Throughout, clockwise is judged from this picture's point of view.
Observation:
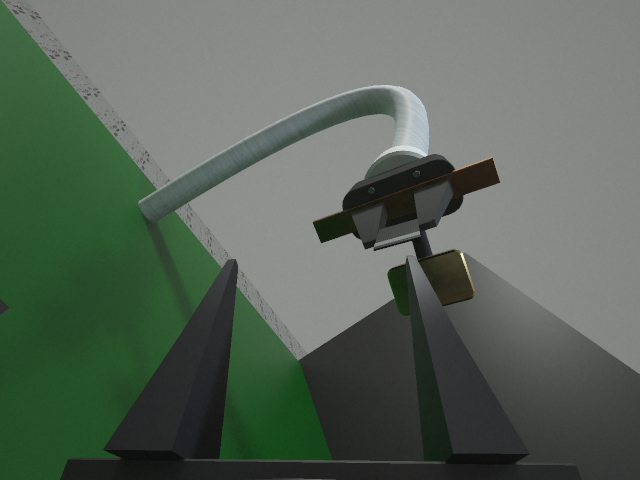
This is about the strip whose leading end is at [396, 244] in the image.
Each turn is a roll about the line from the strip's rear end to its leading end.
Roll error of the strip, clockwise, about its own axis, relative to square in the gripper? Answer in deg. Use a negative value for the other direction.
2

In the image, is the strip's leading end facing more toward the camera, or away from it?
Toward
